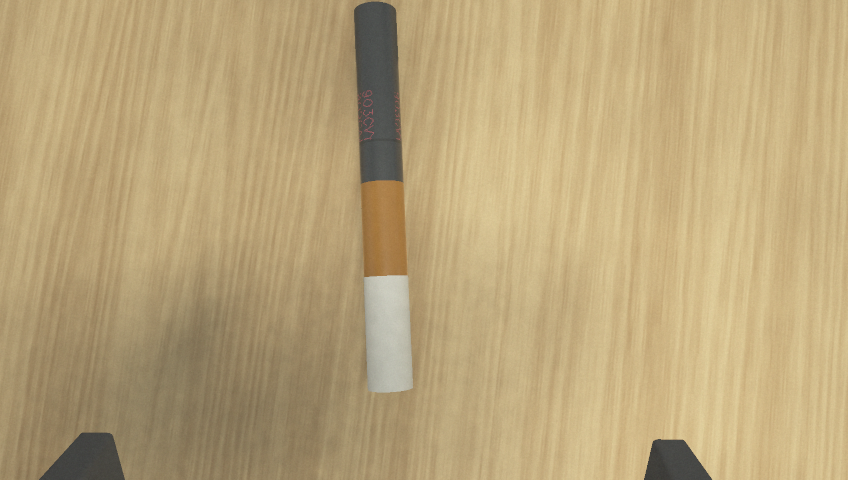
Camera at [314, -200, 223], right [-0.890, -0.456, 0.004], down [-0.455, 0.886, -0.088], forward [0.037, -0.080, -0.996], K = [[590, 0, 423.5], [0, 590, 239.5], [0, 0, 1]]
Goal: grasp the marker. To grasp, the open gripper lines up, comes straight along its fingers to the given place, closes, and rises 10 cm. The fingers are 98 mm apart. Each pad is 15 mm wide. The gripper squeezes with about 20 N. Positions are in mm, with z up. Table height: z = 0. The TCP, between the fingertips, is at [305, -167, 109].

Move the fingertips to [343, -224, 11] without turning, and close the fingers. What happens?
It's held firmly, and lifts cleanly.

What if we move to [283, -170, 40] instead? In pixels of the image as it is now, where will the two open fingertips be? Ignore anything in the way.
[304, 423] and [628, 427]
